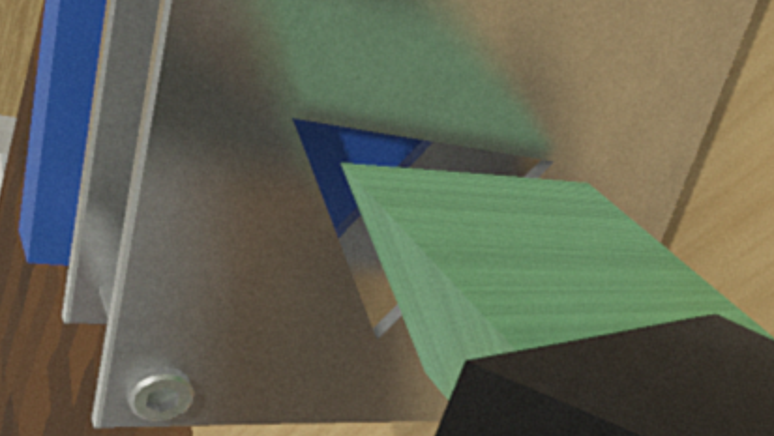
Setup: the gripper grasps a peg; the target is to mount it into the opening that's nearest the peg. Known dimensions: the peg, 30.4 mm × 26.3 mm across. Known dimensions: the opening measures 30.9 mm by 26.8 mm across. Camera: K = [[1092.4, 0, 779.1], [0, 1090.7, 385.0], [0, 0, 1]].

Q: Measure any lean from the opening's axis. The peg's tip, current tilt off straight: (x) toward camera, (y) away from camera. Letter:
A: x

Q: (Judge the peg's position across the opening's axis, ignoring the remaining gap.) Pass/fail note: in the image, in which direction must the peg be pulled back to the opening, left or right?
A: Left

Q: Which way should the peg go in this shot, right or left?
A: It should go left.

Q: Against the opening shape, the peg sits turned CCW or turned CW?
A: CCW

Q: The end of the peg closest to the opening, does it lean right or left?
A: It leans left.

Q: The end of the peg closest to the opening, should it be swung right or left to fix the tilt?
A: It should be swung right.

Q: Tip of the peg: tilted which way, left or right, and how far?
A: 4.9° to the left

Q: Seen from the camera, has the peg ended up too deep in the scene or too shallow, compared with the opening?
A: Too deep

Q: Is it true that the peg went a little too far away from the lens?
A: Yes

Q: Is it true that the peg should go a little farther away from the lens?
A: No
